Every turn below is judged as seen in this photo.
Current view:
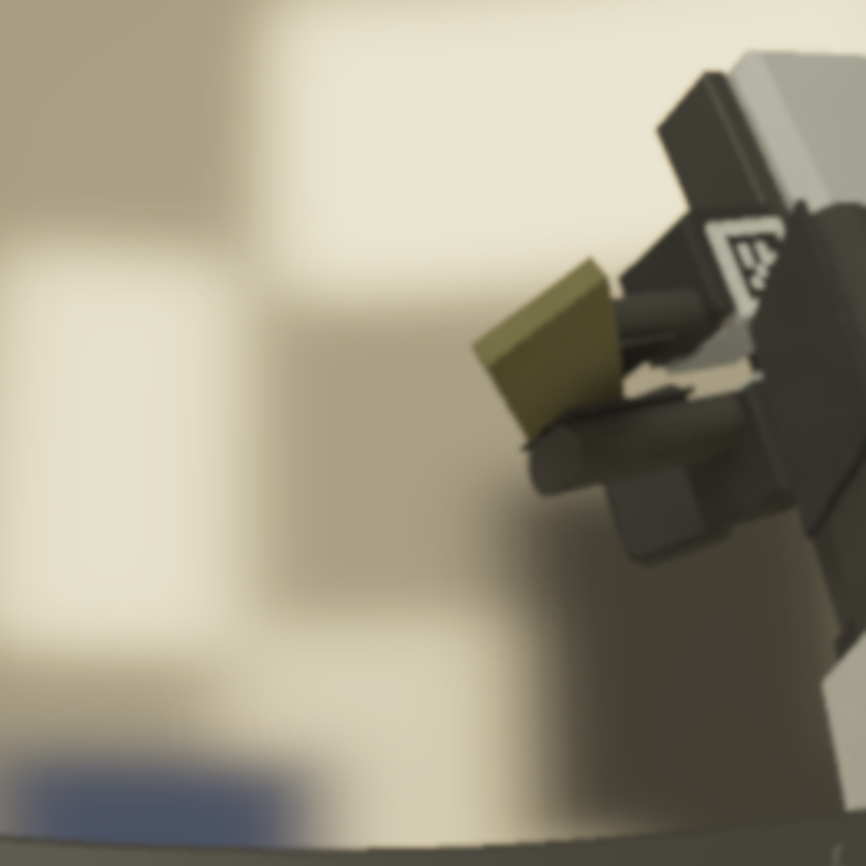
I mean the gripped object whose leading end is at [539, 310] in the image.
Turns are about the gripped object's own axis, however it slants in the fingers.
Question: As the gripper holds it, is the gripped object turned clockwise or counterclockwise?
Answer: counterclockwise
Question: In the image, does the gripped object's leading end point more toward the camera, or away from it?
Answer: toward
